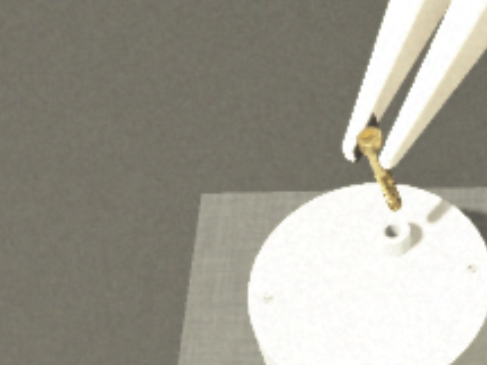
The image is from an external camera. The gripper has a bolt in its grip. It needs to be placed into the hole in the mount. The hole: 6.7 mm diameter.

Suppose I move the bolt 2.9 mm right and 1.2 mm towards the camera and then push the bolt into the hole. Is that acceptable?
Not yet. That move goes the wrong way. Tilt the bolt's top 7° right and 4° towards the camera, pivoting on its lower end. Move the bolt 2.9 mm left and 1.2 mm towards the camera. Then push it straight in.
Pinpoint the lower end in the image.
(395, 205)
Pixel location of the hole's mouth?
(392, 230)
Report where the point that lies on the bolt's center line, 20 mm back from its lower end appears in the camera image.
(383, 174)
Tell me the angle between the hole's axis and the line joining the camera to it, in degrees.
33
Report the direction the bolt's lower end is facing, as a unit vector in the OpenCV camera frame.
[0.18, 0.62, 0.77]
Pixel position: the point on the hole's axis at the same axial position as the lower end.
(388, 209)
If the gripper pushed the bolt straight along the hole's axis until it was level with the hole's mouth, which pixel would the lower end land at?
(399, 226)
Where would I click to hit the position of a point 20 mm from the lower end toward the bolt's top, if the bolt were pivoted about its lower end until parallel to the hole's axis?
(390, 175)
